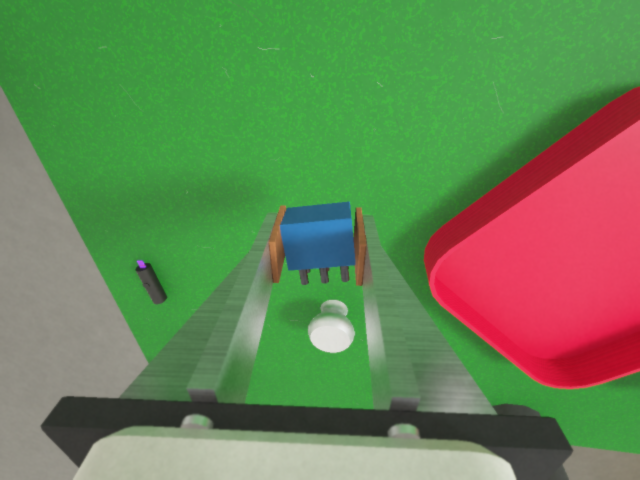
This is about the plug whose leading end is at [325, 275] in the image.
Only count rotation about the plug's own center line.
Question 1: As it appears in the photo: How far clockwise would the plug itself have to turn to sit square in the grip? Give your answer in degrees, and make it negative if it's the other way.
0
